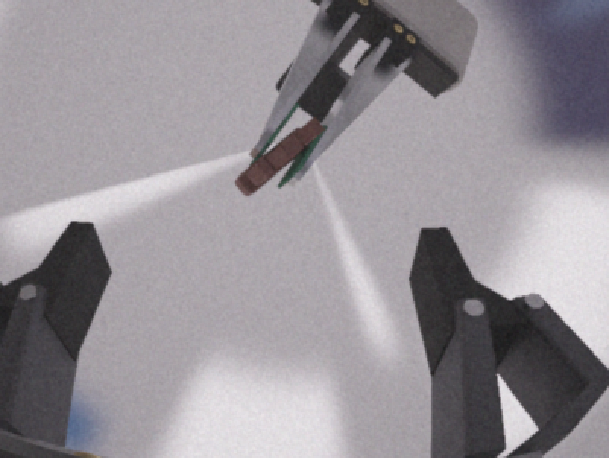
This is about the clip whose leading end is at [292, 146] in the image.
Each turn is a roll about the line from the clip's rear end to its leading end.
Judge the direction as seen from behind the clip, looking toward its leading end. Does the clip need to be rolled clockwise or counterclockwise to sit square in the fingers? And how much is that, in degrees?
clockwise, 14°
